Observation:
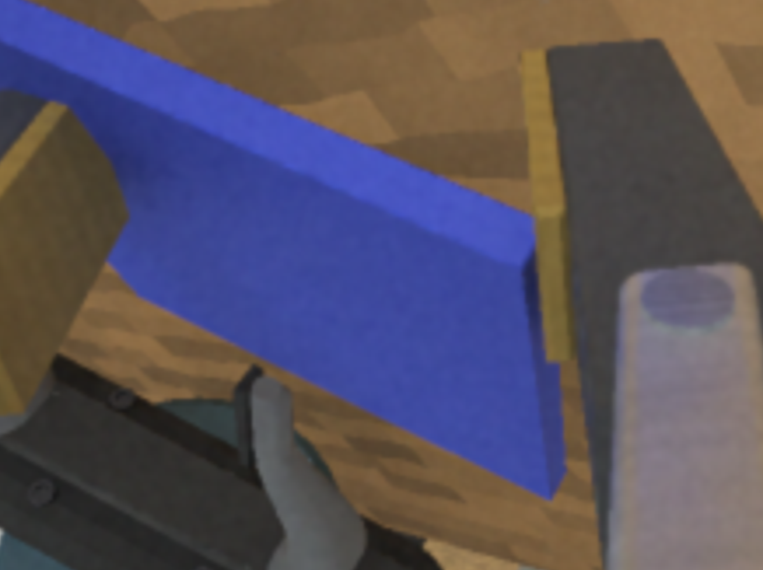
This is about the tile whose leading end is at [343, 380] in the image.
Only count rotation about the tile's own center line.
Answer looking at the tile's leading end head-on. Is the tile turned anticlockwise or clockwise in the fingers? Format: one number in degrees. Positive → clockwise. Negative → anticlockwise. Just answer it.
-32
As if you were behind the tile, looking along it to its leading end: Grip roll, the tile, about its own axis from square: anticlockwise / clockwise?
clockwise
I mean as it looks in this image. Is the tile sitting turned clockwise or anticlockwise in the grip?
clockwise
